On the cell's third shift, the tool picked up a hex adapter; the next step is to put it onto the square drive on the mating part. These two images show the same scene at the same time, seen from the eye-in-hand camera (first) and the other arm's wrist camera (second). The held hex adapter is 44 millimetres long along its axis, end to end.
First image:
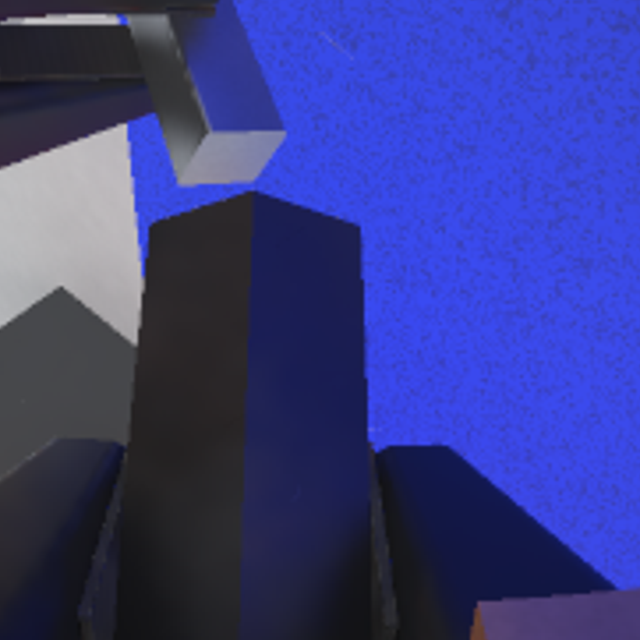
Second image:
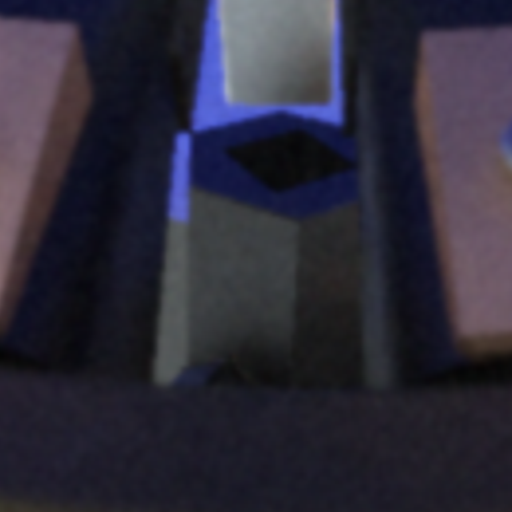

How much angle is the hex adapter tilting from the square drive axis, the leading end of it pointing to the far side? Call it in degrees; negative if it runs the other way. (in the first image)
+9

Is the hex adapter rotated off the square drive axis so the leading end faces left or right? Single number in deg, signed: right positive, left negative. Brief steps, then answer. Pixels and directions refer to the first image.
Leading end at (256, 252)
30 mm back along its center line: (247, 561)
If it were straight, that would be at (363, 547)
The difference has a component of 110.9 px left
At about 11.66 px/mm, that's 110.9 / 11.66 = 9.5 mm
Its back end leans asin(9.5 / 30) = 18° that way, so its leading end points right
So: +18

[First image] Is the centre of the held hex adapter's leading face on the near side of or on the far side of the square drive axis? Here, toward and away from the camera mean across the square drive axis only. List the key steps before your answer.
The first image: leading end at (256, 252), square drive at (232, 158)
The second image: leading end at (288, 158), square drive at (281, 69)
Let g be the gap along the axis, d the offset away from the first image's camera, and s the offset to the right in the first image
s ≈ -0.9 mm
In the first image it looks 9.4 mm out along the axis: 0.87 g + 0.49 d = 9.4
In the second image it looks 0.5 mm across the axis (right is positive): -0.81 d + 0.58 s = 0.5
Solving: g = 11.5 mm, d = -1.3 mm
So: near side

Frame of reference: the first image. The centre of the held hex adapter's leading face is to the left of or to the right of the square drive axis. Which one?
left

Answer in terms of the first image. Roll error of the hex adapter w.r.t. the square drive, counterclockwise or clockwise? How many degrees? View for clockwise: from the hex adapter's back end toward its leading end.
35 degrees clockwise

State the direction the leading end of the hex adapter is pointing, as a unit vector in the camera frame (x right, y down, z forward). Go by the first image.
[0.02, -0.84, 0.54]

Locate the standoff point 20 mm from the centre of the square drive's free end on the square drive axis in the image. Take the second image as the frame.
(285, 197)

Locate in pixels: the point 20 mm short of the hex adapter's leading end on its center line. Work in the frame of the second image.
(281, 309)

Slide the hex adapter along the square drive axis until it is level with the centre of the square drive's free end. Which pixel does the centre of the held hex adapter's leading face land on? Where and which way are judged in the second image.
(286, 80)

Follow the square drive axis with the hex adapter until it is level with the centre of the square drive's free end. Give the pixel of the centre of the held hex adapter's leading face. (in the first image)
(221, 156)

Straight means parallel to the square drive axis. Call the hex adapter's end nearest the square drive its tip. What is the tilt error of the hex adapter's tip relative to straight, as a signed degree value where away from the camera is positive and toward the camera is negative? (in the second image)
+20°

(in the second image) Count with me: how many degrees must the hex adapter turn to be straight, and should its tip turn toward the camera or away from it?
20 degrees, toward the camera.

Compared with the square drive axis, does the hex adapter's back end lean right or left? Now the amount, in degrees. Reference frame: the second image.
4 degrees left

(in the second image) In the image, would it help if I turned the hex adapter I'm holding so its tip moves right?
No
